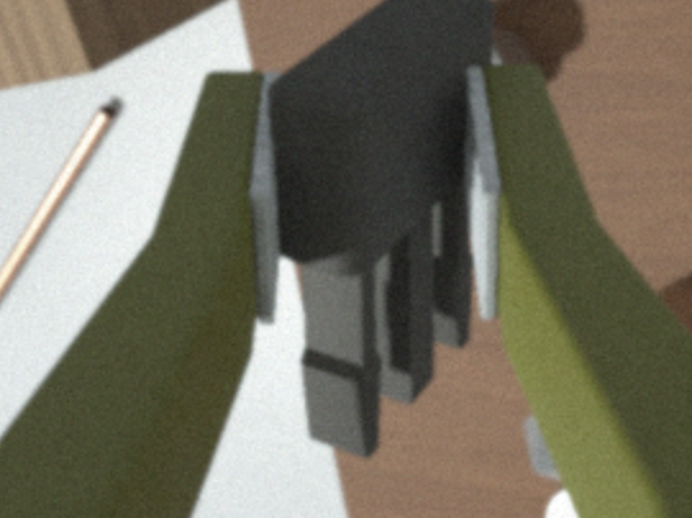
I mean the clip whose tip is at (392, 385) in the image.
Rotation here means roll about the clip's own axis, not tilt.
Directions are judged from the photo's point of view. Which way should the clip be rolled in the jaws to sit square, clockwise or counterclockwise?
Counterclockwise
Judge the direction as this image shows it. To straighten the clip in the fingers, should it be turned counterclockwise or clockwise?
Counterclockwise
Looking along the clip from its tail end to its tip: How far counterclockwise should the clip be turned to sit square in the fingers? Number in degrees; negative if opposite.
31
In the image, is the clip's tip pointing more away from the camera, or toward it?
Away
